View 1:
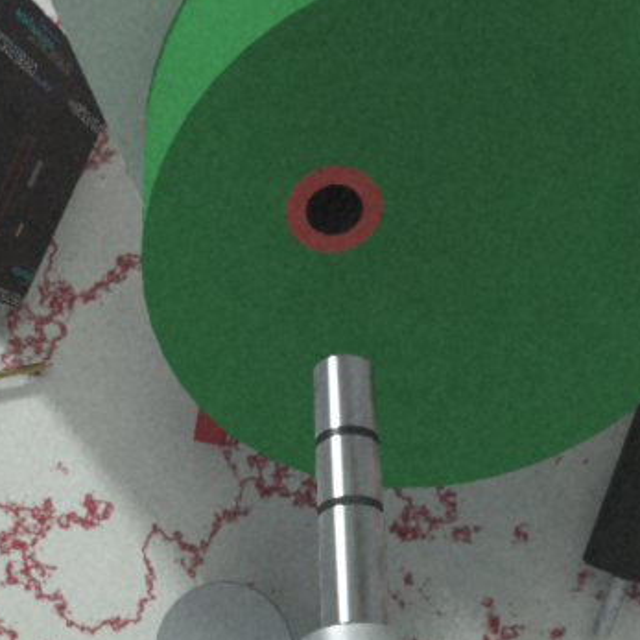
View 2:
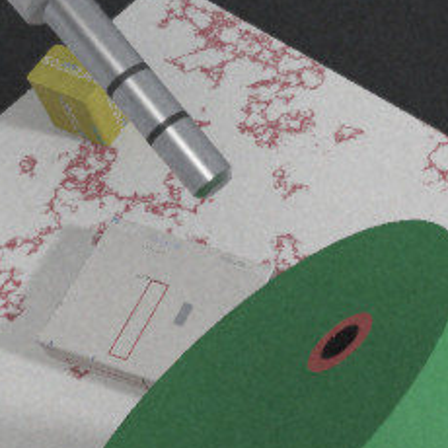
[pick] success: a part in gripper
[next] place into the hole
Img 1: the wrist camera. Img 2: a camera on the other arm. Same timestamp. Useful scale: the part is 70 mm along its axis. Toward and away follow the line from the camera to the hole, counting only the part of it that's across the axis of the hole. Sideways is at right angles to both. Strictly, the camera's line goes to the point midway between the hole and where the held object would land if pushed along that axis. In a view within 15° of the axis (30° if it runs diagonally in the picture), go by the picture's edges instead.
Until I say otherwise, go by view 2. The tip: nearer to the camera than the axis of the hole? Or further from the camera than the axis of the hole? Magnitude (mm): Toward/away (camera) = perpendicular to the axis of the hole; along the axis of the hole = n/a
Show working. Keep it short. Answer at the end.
View 2: tip at (218, 188), hole at (340, 341)
View 1: tip at (343, 364), hole at (334, 210)
Let g be the gap along the axis, d the offset away from view 2's camera, and s the offset to the right in view 2
s ≈ 1.6 mm
In view 2 it looks 25.3 mm out along the axis: 0.92 g + 0.38 d = 25.3
In view 1 it looks 15.3 mm out along the axis: 0.52 g + 0.83 d - 0.19 s = 15.3
Solving: g = 26.6 mm, d = 2.1 mm
So: Further, 2.1 mm
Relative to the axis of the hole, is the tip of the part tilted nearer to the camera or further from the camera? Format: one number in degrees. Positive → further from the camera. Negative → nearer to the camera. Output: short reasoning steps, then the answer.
If it were straight, the part would be seen about 79° from end-on
It's seen about 99° from end-on
Its rear end leans 99 - 79 = 20° further from the camera, so its tip points nearer to the camera
So: -20
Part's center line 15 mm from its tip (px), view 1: (349, 495)
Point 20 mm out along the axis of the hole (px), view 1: (353, 310)
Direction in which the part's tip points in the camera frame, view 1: [-0.02, -0.90, 0.43]
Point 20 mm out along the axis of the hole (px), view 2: (245, 236)
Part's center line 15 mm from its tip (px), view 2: (140, 94)
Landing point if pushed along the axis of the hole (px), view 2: (344, 330)
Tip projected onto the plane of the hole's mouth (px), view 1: (320, 224)
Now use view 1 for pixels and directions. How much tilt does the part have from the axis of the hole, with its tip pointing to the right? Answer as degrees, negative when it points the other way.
6
